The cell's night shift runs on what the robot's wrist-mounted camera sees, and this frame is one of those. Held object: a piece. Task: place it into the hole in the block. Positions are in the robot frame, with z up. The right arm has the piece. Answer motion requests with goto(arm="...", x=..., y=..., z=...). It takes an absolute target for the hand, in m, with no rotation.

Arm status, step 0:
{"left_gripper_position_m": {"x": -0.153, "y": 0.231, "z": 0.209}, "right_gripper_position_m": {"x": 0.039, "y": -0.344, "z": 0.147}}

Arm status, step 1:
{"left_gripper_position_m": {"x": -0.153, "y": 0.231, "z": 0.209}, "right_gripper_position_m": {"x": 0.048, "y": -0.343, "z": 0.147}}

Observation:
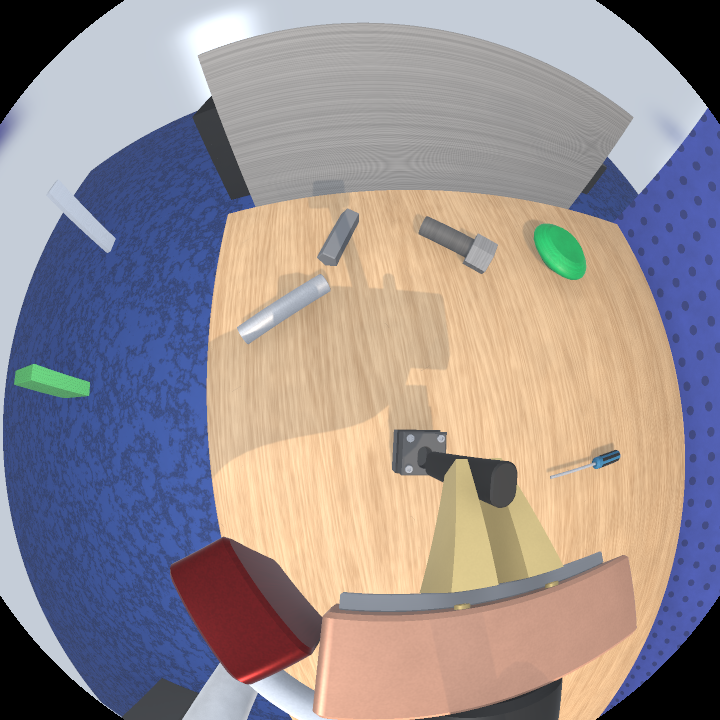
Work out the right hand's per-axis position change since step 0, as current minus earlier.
{"x": 0.009, "y": 0.001, "z": 0.000}
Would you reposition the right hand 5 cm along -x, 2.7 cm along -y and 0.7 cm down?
goto(arm="right", x=-0.002, y=-0.370, z=0.140)
